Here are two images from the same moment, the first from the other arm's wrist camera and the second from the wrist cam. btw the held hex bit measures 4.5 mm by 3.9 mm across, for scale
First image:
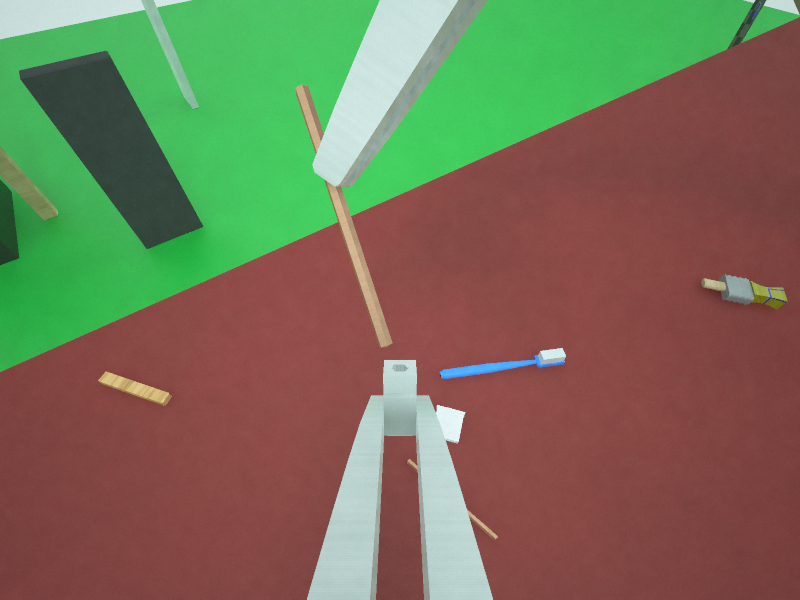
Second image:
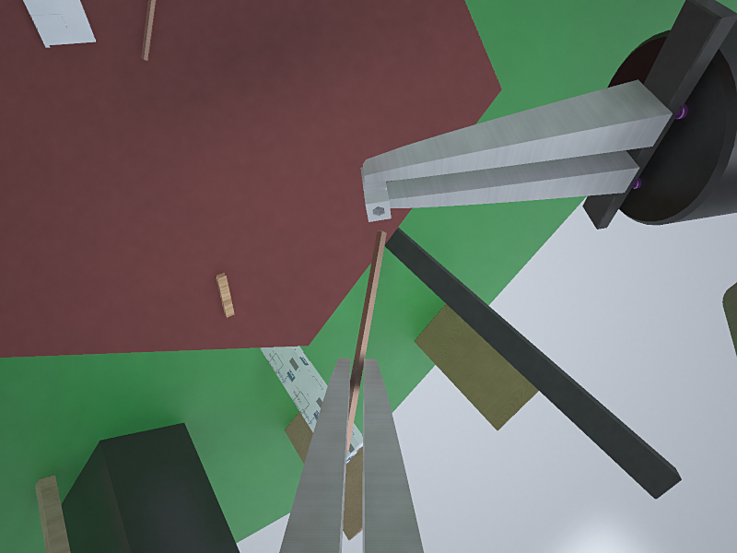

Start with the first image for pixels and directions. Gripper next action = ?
Tilt the held hex bit's back end 17.7 degrees right and 18.9 degrees towards the camera, pivoting on its tip. Roll it 8.5 degrees counterclockwise, as seen from its back end. Move the held hex bit 4.3 mm right. Then guide it straight in.
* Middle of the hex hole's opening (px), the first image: [400, 367]
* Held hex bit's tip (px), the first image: [386, 345]
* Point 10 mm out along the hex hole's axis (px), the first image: [400, 339]
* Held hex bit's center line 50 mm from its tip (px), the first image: [335, 190]
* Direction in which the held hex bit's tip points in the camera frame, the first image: [0.31, 0.95, 0.04]
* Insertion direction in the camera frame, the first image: [0.00, 0.93, 0.36]
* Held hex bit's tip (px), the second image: [381, 232]
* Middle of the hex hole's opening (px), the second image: [378, 211]
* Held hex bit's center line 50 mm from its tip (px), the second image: [359, 357]
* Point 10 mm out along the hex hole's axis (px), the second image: [381, 230]
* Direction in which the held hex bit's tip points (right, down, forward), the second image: [0.17, -0.96, 0.24]
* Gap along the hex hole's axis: 7.6 mm
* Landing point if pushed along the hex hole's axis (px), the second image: [379, 218]
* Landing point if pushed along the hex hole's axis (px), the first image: [386, 367]
